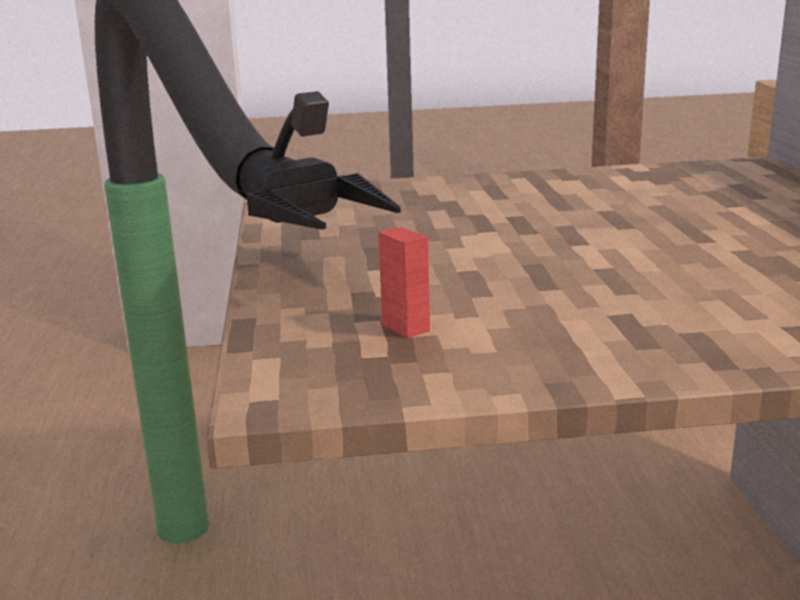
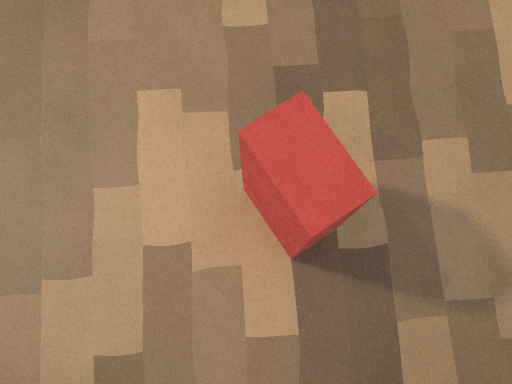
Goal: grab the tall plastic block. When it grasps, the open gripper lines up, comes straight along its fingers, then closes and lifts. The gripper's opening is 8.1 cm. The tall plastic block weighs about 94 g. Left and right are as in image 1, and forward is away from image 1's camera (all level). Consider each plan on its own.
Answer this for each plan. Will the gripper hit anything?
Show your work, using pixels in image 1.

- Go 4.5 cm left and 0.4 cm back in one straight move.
Path of the gripper's tip: (362, 217) to (316, 220)
Height above the table: 9.1 cm to 9.1 cm
Nothing is in the way.
Answer: No.

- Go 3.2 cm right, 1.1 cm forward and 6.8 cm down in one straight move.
Path of the gripper's tip: (362, 217) to (396, 277)
Height above the table: 9.1 cm to 2.2 cm
After 6.7 cm, the body of the gripper hits the table at (316, 257).
Answer: Yes.

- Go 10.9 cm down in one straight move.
Path of the gripper's tip: (362, 217) to (367, 319)
Height above the table: 9.1 cm to -1.8 cm
After 6.1 cm, the body of the gripper hits the table at (291, 261).
Answer: Yes.

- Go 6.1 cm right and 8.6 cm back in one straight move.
Path of the gripper's tip: (362, 217) to (426, 243)
Height above the table: 9.1 cm to 9.1 cm
Nothing is in the way.
Answer: No.

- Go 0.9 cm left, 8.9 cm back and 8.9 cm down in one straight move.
Path of the gripper's tip: (362, 217) to (353, 336)
Height above the table: 9.1 cm to 0.2 cm
After 8.6 cm, the body of the gripper hits the table at (279, 280).
Answer: Yes.
